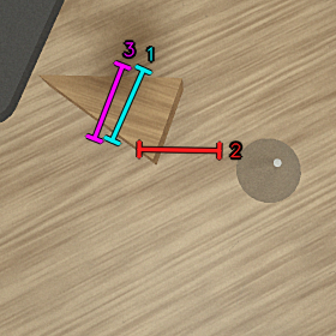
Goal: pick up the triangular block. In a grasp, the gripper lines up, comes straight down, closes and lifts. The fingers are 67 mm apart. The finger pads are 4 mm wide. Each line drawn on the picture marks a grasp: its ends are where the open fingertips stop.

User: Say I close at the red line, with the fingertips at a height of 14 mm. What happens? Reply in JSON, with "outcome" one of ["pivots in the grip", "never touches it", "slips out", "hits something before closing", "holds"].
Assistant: {"outcome": "hits something before closing"}
